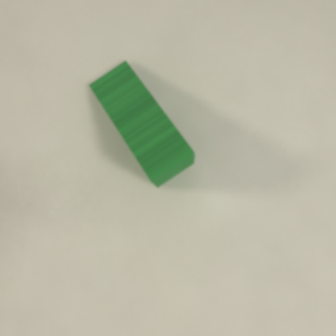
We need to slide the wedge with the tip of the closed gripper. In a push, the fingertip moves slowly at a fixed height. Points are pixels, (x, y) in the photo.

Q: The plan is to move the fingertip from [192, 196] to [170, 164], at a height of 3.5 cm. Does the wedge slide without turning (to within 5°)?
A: Yes
